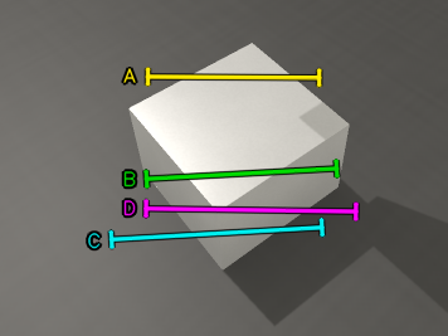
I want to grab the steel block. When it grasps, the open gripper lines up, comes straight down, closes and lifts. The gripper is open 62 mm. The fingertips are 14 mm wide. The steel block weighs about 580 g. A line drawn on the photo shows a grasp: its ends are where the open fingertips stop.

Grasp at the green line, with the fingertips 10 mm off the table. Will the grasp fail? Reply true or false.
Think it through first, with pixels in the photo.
Open fingertips: (146, 178) and (336, 168)
Way in: a finger hits the steel block at (344, 120).
Answer: true
